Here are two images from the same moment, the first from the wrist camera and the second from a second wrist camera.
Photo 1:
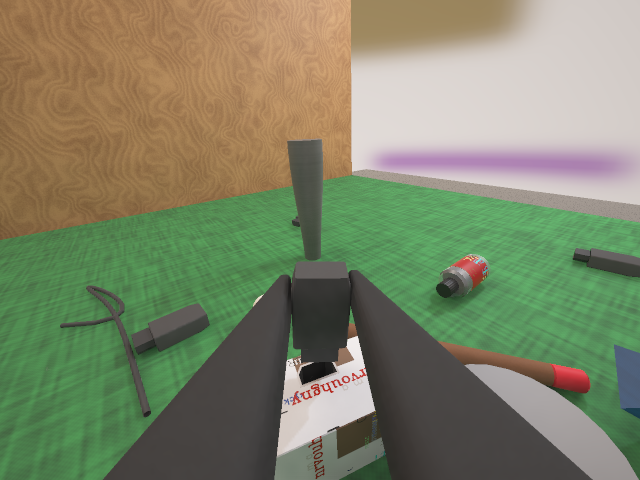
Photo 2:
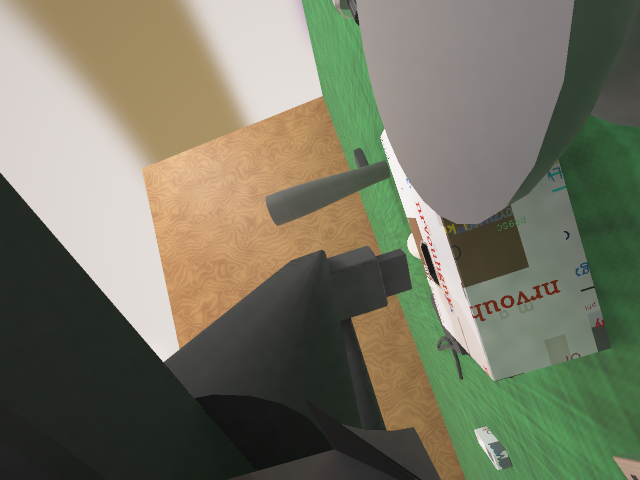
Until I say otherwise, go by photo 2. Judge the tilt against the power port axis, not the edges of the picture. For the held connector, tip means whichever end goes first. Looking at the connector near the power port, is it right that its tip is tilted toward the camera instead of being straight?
No
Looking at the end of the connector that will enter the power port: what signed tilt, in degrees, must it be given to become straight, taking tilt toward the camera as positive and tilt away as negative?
6°
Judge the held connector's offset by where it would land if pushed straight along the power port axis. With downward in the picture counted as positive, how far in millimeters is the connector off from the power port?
-1.6 mm
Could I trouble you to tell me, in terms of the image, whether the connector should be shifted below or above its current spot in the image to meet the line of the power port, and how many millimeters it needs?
Below, 1.6 mm
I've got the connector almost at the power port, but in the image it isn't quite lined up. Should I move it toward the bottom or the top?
bottom
